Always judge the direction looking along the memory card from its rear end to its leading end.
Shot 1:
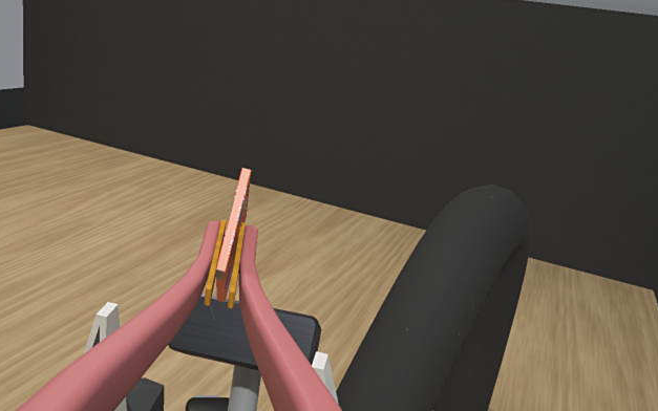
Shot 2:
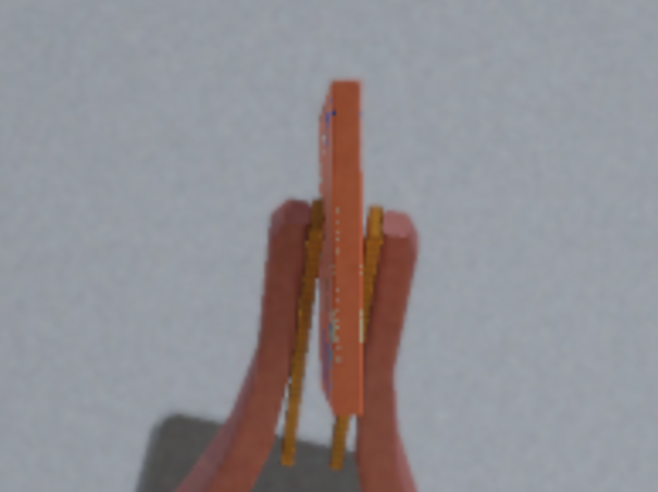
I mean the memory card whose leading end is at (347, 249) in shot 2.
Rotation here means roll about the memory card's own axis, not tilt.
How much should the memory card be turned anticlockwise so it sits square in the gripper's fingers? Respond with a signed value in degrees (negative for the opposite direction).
6.1
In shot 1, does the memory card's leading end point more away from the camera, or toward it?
away
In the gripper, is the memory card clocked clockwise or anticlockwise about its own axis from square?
clockwise
